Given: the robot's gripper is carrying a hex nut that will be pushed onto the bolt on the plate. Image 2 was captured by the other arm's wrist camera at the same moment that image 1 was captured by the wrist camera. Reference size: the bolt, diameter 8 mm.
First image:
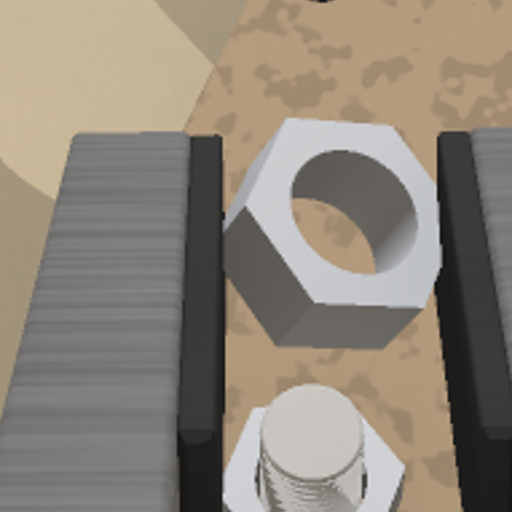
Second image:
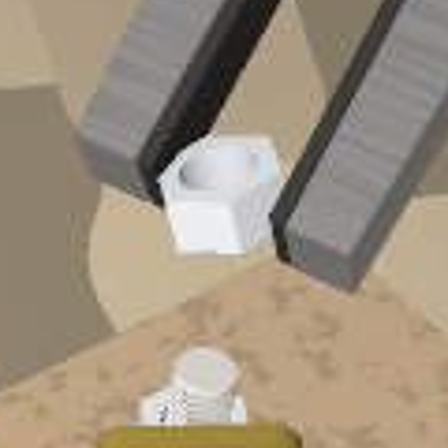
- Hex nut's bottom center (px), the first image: (313, 258)
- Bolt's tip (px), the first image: (312, 431)
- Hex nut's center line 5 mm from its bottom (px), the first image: (343, 224)
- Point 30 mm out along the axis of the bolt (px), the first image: (315, 245)
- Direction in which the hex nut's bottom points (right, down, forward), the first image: [-0.35, 0.54, 0.76]
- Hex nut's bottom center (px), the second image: (230, 220)
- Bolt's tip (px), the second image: (206, 369)
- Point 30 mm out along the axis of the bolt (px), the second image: (242, 180)
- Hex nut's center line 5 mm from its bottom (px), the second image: (221, 182)
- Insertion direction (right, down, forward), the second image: [-0.06, 0.71, 0.70]
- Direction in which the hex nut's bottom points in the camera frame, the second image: [0.26, 0.81, 0.53]
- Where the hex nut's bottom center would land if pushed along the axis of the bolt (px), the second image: (201, 377)
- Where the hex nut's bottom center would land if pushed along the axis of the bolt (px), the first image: (310, 412)
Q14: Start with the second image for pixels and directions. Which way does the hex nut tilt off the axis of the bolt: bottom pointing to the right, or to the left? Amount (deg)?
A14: Right, 20°
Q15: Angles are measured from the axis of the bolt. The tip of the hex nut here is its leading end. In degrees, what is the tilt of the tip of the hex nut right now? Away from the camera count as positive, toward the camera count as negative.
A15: -7°
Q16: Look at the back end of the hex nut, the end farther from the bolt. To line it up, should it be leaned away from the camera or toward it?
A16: Toward it
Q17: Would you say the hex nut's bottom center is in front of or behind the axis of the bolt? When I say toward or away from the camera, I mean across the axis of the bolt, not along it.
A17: In front
